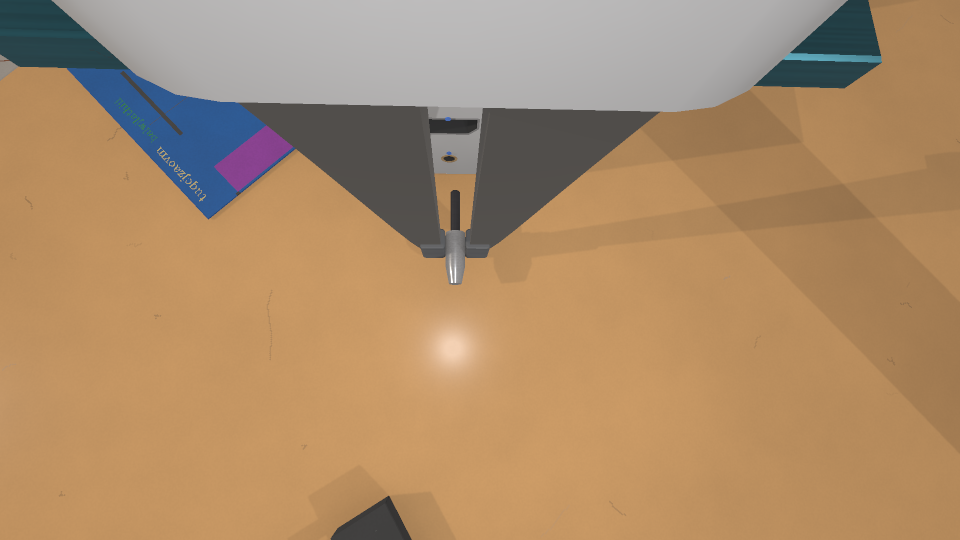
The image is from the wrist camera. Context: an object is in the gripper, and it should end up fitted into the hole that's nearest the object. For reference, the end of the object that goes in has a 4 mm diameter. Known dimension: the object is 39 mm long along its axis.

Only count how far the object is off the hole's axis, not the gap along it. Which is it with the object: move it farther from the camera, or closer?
Move it closer to the camera, 3.1 mm.
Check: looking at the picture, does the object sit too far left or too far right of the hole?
Too far right
